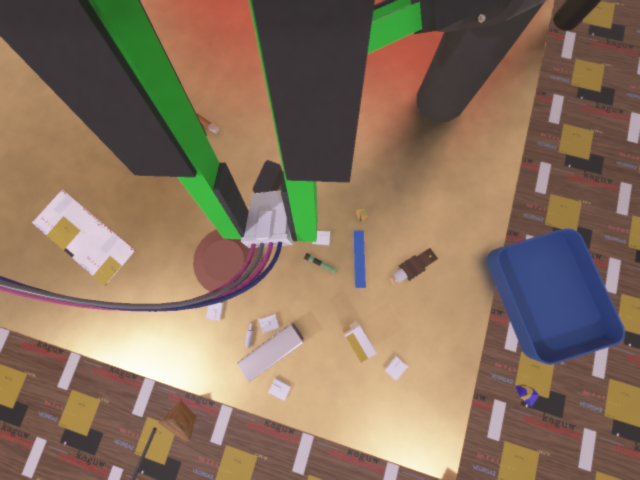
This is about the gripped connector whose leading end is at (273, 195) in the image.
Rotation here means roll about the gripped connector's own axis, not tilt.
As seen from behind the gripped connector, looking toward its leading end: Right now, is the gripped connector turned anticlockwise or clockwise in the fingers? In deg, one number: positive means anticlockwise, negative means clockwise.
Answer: 15
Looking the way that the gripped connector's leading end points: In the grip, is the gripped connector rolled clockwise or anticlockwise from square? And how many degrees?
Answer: 15° anticlockwise
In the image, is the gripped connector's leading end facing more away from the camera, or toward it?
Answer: away
